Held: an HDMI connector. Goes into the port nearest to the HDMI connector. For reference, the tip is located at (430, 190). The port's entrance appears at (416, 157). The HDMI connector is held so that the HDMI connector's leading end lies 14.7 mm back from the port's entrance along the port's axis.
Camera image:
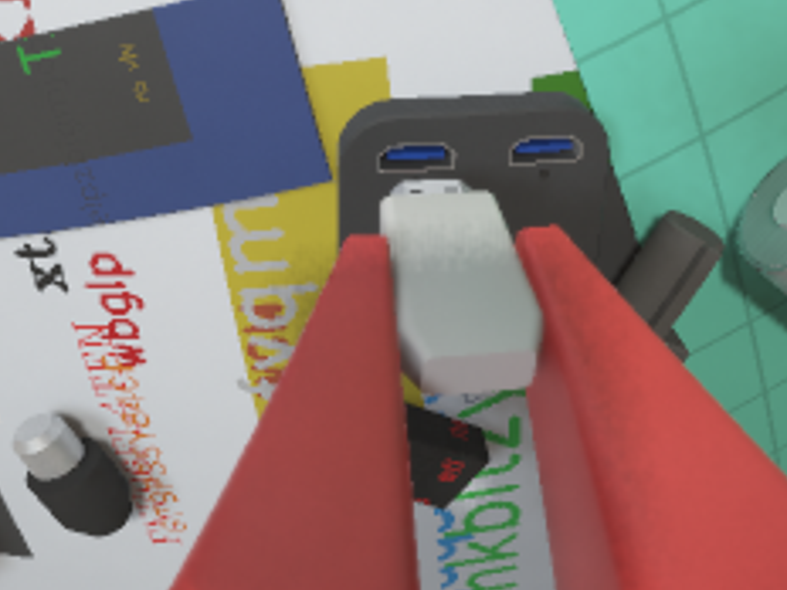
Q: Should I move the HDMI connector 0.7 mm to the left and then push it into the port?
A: Not yet. Tilt the HDMI connector's tail end 3° toward the viewer, pivoting on its tip. Then make that move, and push it straight in.
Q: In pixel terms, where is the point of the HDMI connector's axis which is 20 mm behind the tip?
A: (446, 250)
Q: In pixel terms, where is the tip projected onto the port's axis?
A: (426, 190)
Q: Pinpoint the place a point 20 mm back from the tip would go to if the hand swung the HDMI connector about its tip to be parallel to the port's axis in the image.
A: (446, 245)
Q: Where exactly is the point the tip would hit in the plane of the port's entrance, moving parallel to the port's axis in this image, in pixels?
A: (420, 157)
